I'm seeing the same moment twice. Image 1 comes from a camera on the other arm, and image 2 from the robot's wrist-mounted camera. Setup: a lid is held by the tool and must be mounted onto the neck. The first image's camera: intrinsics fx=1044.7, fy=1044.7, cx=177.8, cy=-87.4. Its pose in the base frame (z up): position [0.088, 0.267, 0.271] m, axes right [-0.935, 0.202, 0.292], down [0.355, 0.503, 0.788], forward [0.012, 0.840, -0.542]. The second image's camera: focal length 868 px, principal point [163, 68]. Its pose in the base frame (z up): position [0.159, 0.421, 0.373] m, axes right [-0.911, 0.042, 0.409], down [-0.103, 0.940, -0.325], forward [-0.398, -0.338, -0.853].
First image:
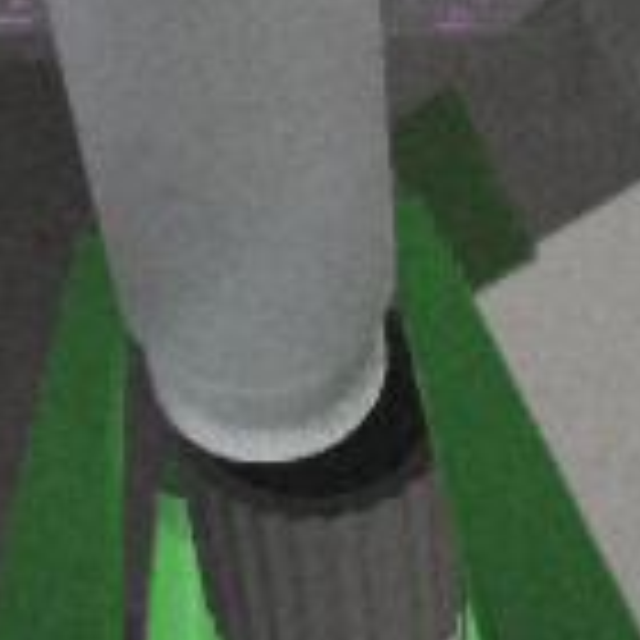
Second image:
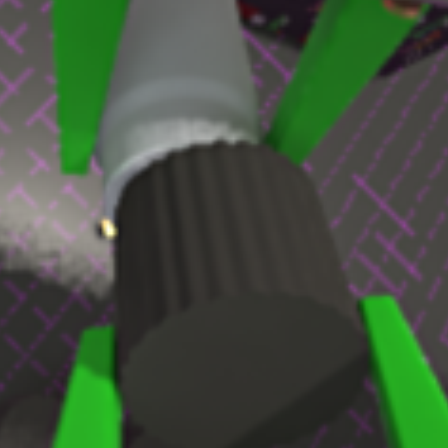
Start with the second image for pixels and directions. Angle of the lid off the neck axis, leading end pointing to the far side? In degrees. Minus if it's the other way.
6
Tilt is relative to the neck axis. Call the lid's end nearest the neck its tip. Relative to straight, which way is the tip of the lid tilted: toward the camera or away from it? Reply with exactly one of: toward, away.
away
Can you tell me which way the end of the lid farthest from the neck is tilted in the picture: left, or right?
Right
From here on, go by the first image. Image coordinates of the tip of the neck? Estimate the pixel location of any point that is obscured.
[267, 356]
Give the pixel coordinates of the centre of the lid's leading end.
[309, 390]
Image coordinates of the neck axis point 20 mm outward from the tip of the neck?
[284, 467]
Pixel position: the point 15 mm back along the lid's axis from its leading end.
[321, 484]
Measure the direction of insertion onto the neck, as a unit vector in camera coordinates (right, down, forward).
[-0.14, -0.88, -0.46]
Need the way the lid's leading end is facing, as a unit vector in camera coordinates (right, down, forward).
[-0.14, -0.92, -0.37]
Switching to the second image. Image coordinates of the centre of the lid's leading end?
[216, 221]
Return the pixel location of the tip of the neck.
[185, 204]
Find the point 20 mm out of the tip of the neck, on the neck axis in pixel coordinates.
[197, 309]
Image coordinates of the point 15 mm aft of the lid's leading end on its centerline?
[230, 295]
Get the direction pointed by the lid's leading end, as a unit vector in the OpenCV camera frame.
[-0.08, -0.55, 0.83]
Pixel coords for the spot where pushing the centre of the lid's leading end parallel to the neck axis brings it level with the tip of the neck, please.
[213, 199]
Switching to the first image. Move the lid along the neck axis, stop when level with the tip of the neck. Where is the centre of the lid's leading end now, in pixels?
[306, 363]
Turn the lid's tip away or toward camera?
toward
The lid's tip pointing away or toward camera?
away
